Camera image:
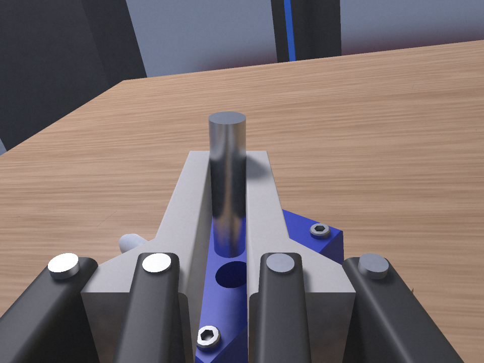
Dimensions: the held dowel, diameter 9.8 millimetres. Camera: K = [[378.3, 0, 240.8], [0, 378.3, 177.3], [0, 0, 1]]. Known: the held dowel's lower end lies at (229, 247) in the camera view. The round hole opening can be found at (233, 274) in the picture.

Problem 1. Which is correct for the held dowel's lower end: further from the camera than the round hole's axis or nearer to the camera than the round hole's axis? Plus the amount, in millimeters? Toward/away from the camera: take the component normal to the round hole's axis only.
further, 4.6 mm
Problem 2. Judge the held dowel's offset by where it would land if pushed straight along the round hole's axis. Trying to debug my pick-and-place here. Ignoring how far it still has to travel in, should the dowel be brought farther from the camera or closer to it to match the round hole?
Closer
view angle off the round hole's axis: 48°
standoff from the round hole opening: 6.8 mm
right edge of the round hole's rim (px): (252, 269)
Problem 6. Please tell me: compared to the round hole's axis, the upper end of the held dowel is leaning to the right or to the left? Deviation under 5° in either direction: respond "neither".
right
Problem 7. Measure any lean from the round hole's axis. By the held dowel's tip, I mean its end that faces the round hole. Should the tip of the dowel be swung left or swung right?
It should be swung right.
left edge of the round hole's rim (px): (215, 278)
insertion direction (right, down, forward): [0.16, 0.86, 0.48]
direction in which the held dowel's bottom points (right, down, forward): [0.00, 0.88, 0.48]
